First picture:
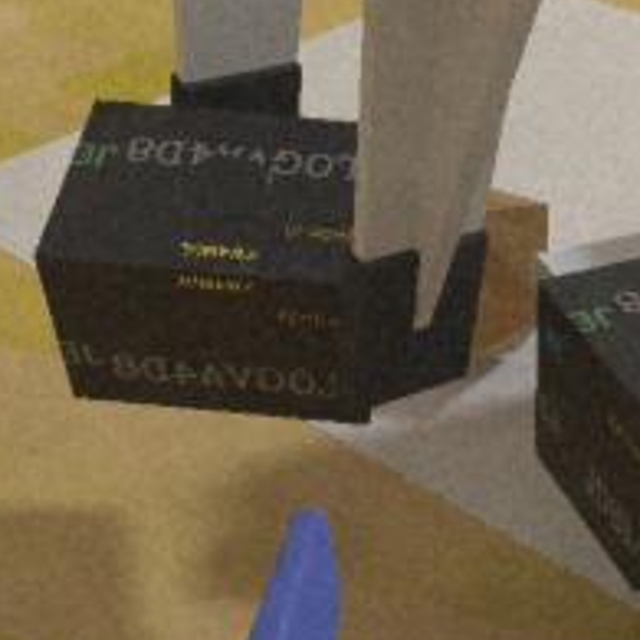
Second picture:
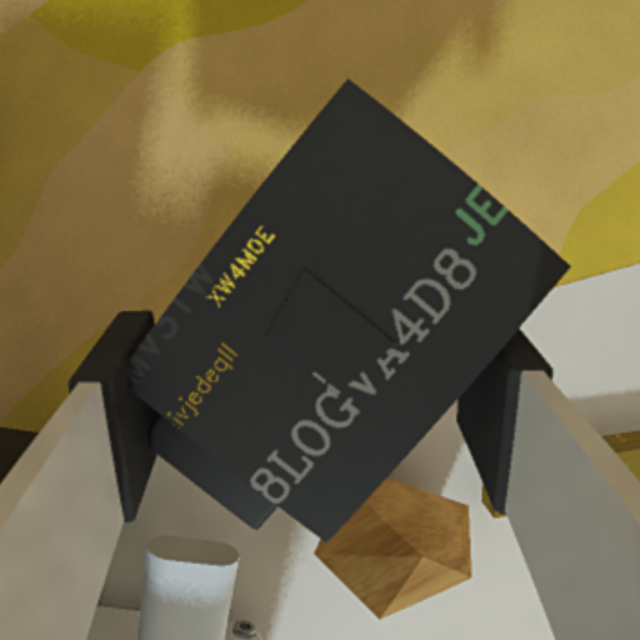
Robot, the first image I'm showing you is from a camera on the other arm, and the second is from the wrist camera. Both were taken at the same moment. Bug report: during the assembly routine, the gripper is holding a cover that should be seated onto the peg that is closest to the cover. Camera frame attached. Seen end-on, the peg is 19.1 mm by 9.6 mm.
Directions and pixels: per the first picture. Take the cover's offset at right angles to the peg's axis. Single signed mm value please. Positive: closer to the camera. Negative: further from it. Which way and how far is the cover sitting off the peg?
4.0
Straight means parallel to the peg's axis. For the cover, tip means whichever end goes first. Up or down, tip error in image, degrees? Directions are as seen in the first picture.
Down 17°
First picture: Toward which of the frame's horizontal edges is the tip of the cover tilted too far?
Toward the bottom edge
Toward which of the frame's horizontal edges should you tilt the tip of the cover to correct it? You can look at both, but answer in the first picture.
Toward the top edge
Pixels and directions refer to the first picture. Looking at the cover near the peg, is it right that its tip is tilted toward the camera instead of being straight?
Yes
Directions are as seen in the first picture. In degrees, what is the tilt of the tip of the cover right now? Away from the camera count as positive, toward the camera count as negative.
-21°
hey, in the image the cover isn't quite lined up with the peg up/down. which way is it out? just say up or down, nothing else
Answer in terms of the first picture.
up
